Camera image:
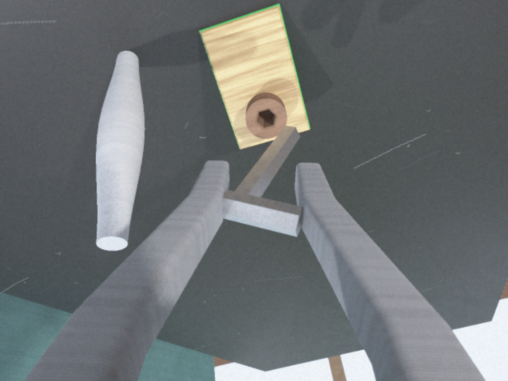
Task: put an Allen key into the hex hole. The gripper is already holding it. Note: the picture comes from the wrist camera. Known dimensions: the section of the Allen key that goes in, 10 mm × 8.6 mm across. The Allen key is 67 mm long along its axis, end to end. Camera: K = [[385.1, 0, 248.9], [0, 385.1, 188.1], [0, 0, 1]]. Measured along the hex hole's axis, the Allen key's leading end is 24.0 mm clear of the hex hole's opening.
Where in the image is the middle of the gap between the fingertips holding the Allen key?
(262, 176)
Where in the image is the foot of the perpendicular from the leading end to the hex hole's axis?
(267, 135)
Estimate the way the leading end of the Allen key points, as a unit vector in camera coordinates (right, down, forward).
[0.37, -0.51, 0.78]
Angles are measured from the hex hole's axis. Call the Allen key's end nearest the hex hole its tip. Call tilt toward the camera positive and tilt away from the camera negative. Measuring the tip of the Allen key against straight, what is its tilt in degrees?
+1.6°
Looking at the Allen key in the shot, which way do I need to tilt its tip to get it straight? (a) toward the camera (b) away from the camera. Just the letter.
b
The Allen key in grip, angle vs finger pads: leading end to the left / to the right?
Right
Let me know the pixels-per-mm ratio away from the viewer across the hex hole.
1.9
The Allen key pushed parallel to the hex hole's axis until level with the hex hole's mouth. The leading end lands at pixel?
(286, 118)
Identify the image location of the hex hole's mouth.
(266, 119)
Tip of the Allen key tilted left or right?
Right
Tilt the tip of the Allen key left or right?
Left
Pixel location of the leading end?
(290, 134)
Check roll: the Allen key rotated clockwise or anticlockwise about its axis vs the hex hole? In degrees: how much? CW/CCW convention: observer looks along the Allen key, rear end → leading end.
Clockwise, 18.4°
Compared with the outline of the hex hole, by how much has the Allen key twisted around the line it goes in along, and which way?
Clockwise, 18.4°.
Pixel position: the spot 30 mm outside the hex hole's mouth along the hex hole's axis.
(267, 139)
